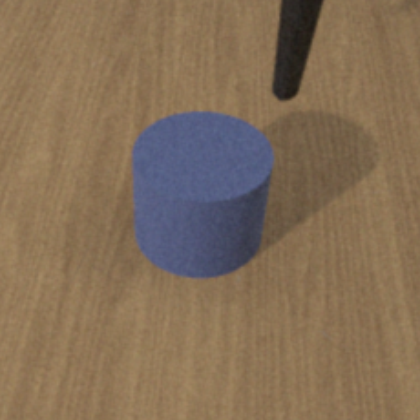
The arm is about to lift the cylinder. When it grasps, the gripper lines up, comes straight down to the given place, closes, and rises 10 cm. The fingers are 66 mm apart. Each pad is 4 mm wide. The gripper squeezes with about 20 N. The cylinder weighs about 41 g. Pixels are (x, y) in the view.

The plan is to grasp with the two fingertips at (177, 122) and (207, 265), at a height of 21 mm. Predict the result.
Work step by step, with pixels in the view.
Way in: clear.
The fingers overlap it by 12 mm from their tips.
Width at the pads: 41 mm
Once gripped, the pads press on it about 5° from head-on.
Weight: about 41 g
Center of mass: (200, 193), 3 mm horizontally from the middle of where it's gripped
The pads can hold that.
Answer: It's held firmly, and lifts cleanly.
